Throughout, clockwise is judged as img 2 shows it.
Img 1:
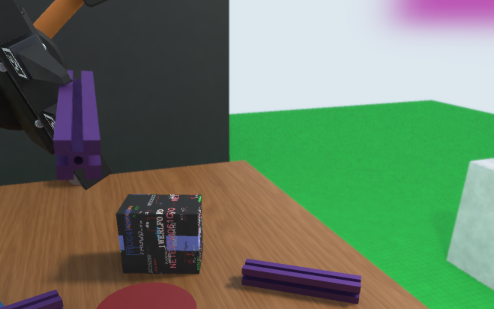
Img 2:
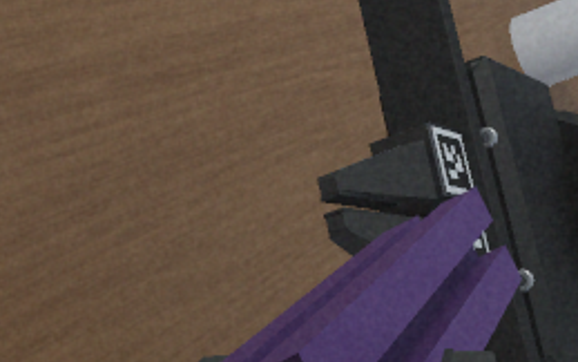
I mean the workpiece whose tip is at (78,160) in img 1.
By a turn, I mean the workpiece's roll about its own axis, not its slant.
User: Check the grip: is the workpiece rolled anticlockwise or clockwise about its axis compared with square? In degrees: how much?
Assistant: anticlockwise, 25°
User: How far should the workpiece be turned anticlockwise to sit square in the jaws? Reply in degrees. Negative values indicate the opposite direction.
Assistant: -25
